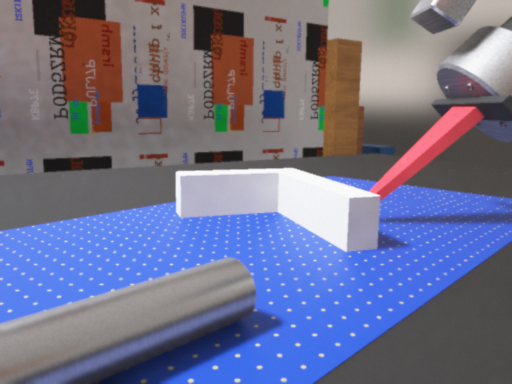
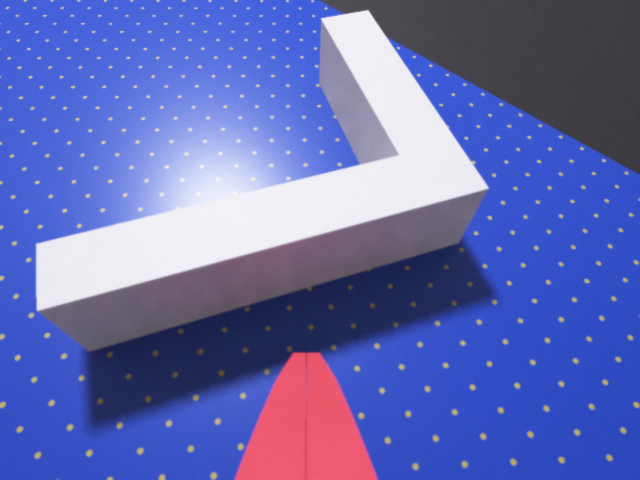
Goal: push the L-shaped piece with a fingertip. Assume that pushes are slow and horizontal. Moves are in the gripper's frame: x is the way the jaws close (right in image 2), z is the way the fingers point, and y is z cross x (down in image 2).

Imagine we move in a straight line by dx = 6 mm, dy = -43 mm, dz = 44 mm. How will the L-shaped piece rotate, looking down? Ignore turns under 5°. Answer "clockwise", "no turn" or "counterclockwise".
no turn
